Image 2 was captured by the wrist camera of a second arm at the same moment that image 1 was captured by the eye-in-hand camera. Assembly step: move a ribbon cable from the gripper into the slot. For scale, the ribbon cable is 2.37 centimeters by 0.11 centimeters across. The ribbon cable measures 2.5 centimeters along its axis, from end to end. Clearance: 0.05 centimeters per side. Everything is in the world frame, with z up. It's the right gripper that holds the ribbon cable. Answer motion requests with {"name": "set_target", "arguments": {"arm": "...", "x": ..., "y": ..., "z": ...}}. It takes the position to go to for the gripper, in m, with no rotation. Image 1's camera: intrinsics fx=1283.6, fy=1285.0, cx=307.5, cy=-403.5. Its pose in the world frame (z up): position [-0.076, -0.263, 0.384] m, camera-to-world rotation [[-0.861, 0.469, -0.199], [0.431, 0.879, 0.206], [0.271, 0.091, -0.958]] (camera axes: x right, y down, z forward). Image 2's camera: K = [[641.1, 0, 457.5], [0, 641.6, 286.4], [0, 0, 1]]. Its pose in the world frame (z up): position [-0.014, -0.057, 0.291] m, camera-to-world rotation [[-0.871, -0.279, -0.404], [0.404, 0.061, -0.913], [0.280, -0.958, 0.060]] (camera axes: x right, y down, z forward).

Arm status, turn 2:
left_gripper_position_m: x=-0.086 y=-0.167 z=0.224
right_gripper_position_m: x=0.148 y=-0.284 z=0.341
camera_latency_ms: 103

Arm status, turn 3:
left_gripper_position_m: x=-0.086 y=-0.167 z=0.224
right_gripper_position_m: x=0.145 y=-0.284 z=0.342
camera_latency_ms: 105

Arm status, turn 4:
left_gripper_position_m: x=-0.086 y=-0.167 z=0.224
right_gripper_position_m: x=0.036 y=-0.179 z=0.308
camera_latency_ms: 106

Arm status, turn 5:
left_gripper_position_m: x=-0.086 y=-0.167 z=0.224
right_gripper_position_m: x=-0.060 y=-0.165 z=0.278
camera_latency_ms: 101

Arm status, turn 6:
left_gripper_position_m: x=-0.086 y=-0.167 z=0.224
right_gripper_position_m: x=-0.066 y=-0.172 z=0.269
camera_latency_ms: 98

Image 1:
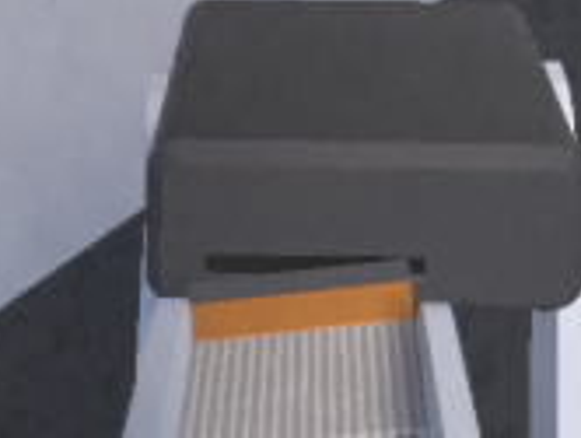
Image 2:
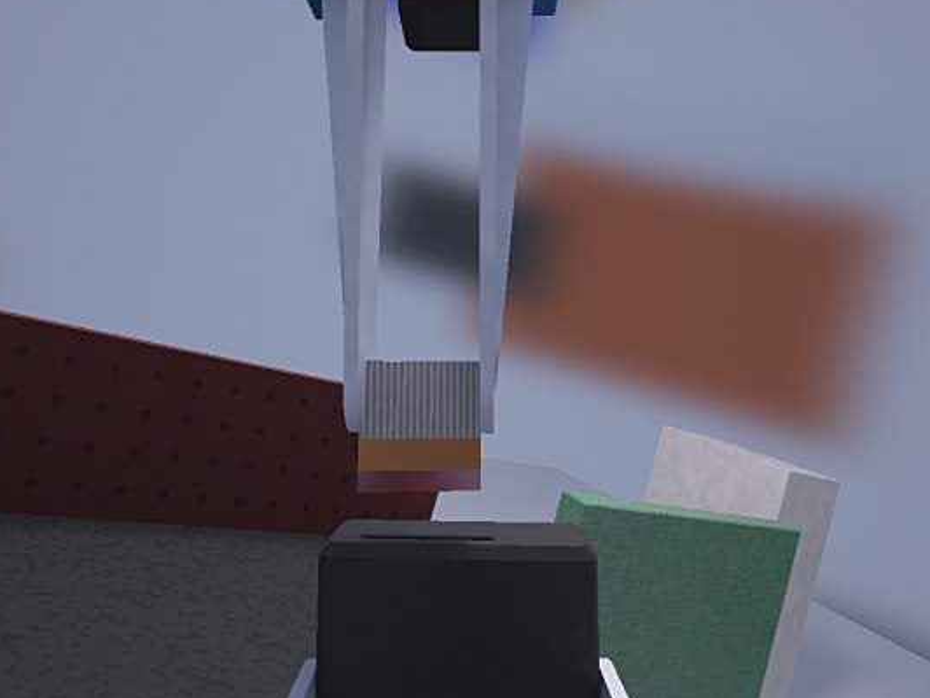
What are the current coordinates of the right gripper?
x=-0.066 y=-0.172 z=0.269
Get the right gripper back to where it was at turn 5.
{"name": "set_target", "arguments": {"arm": "right", "x": -0.060, "y": -0.165, "z": 0.278}}
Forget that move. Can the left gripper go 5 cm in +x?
{"name": "set_target", "arguments": {"arm": "left", "x": -0.036, "y": -0.167, "z": 0.224}}
